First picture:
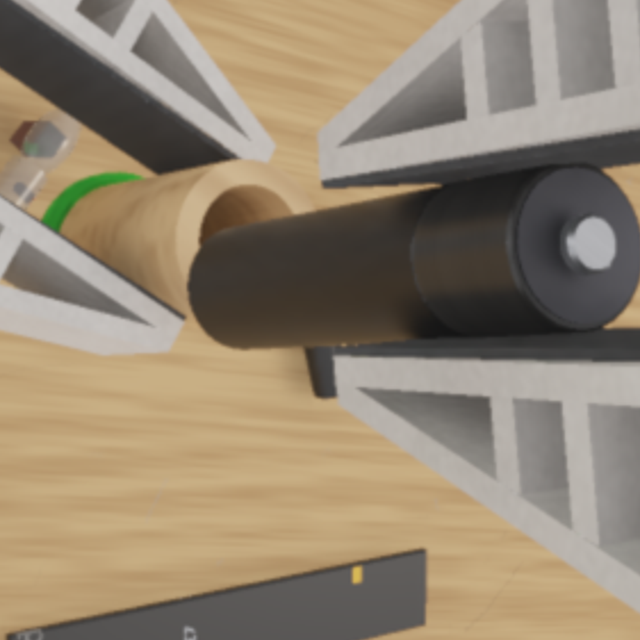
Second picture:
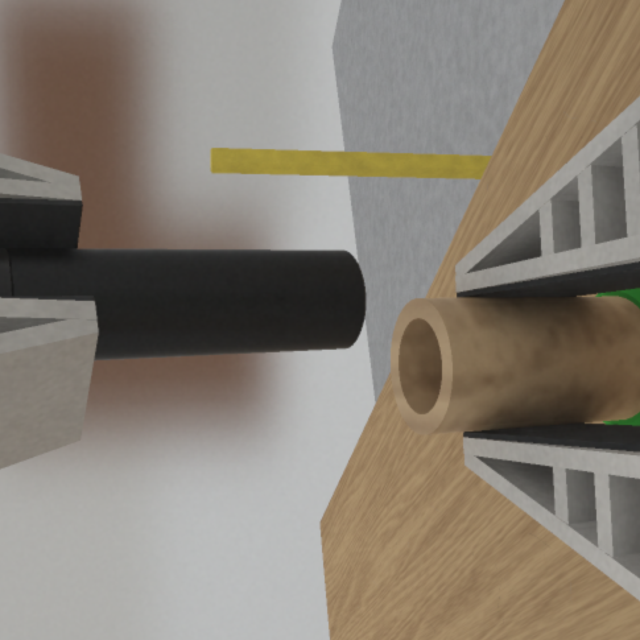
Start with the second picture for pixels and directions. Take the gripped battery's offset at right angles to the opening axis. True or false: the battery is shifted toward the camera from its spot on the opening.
True
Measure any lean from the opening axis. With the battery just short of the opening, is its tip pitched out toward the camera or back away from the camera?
Back away from the camera
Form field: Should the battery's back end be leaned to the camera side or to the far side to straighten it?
The back end should be leaned 2° to the far side.
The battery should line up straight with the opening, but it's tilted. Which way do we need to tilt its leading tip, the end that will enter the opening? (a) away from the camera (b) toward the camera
b
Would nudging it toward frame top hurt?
Yes
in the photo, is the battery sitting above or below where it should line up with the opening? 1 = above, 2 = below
1
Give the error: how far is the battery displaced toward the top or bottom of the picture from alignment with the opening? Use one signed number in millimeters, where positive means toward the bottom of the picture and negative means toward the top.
-7.6 mm
